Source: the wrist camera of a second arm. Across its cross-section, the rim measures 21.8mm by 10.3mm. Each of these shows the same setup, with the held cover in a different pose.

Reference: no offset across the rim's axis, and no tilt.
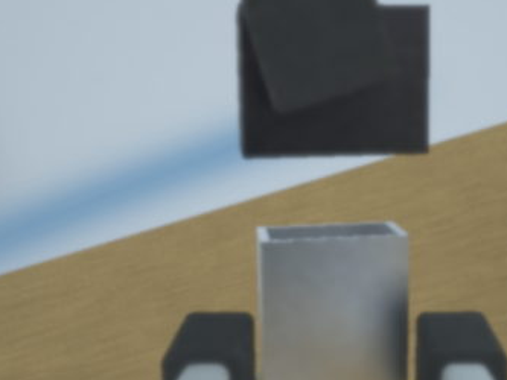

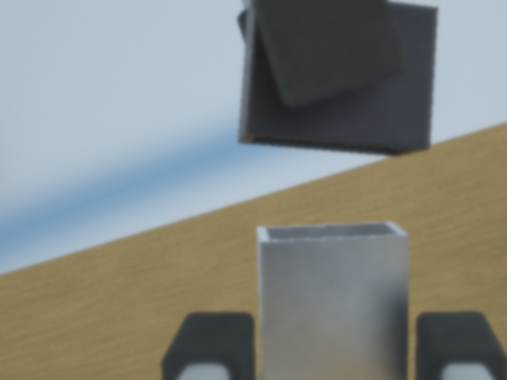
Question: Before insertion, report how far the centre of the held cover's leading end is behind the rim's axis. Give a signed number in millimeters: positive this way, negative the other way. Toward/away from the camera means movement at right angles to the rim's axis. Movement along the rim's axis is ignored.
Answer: 0.1
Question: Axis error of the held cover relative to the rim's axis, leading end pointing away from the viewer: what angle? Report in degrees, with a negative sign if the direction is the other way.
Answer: -11.0
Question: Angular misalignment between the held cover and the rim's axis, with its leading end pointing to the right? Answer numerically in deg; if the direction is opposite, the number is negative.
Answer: -4.4
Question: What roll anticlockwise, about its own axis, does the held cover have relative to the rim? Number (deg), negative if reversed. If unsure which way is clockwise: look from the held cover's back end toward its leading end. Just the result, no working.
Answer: 2.4
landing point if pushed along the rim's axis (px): (330, 231)
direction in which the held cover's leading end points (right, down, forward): [-0.07, 1.00, -0.06]
